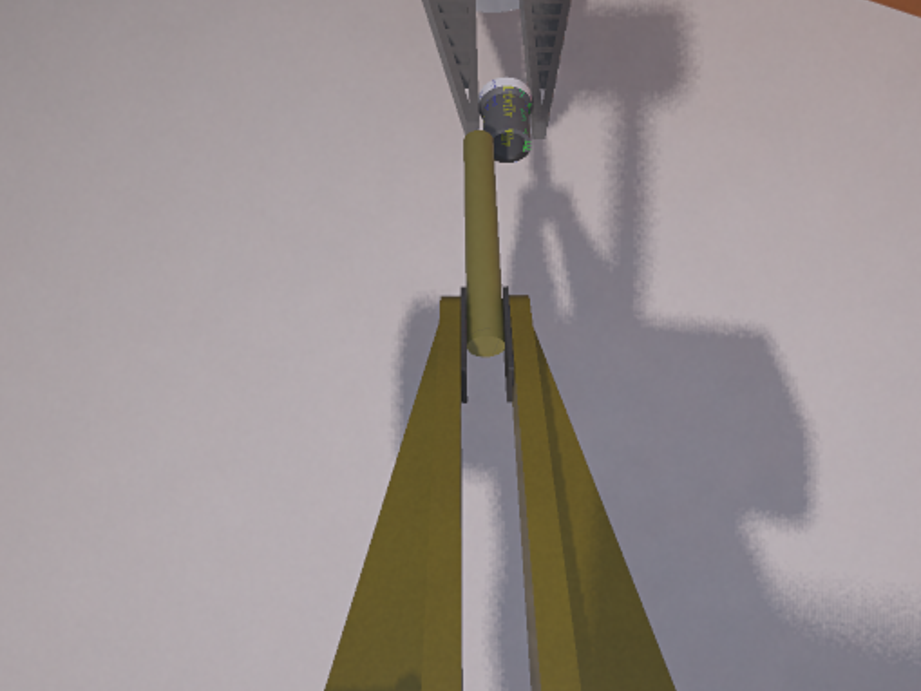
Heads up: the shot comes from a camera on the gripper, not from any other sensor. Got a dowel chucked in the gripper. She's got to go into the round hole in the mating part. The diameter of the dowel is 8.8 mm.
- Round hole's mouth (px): (507, 146)
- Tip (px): (478, 141)
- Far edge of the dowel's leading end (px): (479, 153)
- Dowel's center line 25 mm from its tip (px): (480, 202)
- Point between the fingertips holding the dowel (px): (484, 303)
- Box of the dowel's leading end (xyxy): [463, 130, 493, 153]
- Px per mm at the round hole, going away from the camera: 2.3
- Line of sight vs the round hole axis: 44°
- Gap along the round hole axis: 9 mm
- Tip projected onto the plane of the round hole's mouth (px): (477, 120)
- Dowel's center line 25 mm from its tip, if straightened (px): (480, 206)
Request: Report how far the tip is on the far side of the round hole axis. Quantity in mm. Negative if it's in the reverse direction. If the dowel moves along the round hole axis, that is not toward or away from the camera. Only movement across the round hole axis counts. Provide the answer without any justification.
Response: -11
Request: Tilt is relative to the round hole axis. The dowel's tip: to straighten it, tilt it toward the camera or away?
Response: Toward, by 3°.
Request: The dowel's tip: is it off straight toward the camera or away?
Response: Away, by 3°.
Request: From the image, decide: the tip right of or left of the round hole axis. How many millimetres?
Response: 9 mm left
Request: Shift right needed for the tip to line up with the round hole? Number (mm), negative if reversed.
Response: +9
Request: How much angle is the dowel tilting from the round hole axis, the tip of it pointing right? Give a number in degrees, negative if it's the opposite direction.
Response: 0
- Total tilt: 3°
